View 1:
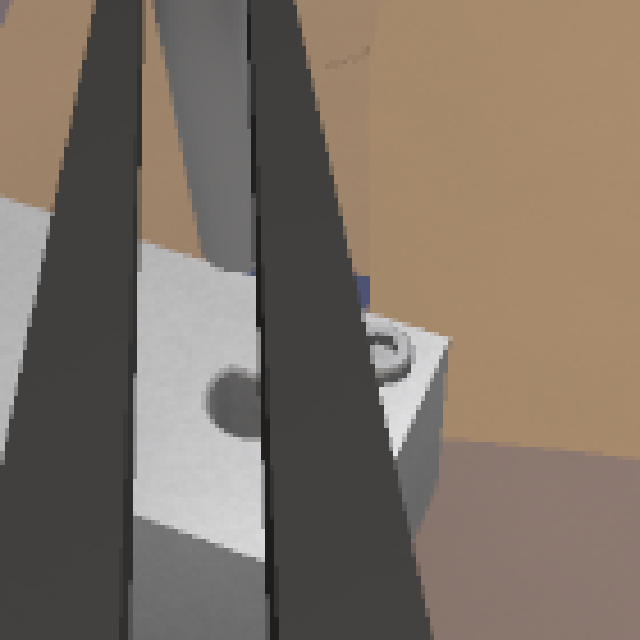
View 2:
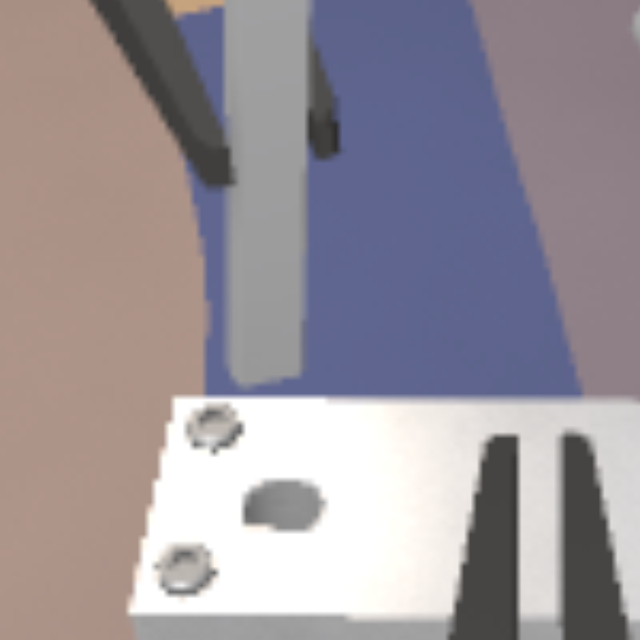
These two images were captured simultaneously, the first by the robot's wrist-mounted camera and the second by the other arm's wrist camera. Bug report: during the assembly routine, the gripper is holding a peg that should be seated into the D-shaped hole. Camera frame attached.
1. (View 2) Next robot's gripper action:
Swing the peg's tail end 8° to the left, pivoting on its tip. Turn it 24° clockwise, as seen from its tail end. Shift the peg 1.1 mm to the left and 1.3 mm toward the viewer. Then push it straight in.
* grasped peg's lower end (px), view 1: (242, 239)
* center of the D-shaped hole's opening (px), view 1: (254, 399)
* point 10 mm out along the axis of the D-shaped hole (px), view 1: (255, 326)
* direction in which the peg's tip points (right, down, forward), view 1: [0.13, 0.83, 0.55]
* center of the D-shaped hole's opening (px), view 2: (282, 507)
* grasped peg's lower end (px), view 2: (265, 367)
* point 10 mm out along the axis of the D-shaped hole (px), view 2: (271, 451)
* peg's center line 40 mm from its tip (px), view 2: (267, 64)
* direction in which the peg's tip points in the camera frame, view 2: [-0.11, 0.73, 0.68]
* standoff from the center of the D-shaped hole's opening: 22.2 mm
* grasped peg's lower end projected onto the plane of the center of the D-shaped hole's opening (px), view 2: (290, 497)
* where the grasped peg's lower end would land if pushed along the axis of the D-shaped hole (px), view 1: (241, 408)
